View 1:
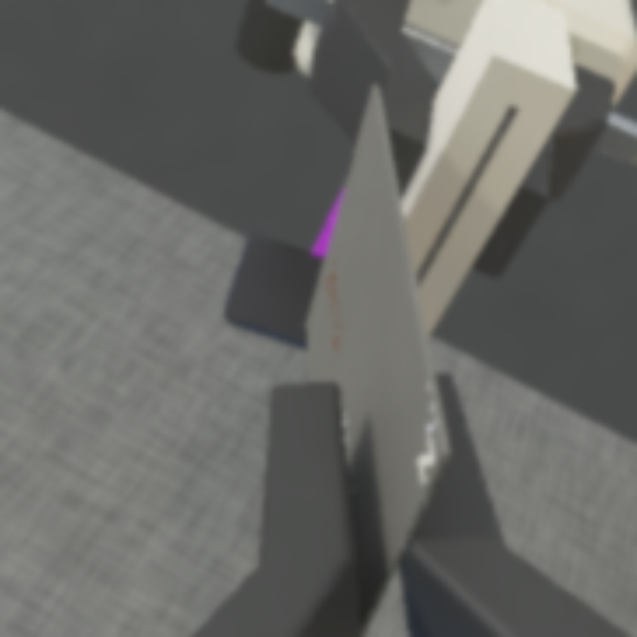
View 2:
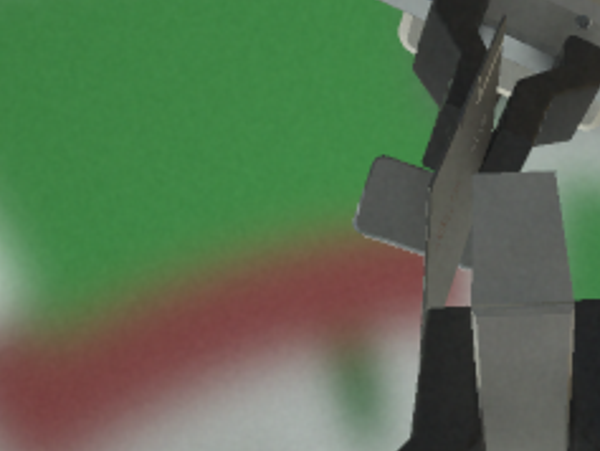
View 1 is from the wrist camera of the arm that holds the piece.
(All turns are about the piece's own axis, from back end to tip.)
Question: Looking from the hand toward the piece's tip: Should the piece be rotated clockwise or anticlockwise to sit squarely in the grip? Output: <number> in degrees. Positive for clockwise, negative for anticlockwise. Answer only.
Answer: -16
